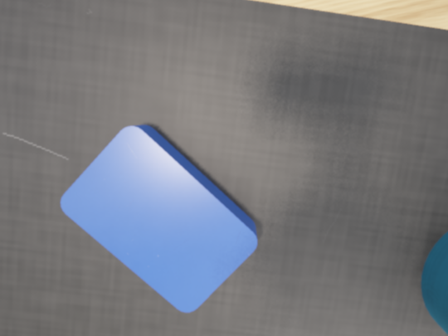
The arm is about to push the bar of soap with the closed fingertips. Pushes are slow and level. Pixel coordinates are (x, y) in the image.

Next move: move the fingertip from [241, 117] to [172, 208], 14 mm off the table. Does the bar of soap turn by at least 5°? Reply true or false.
false
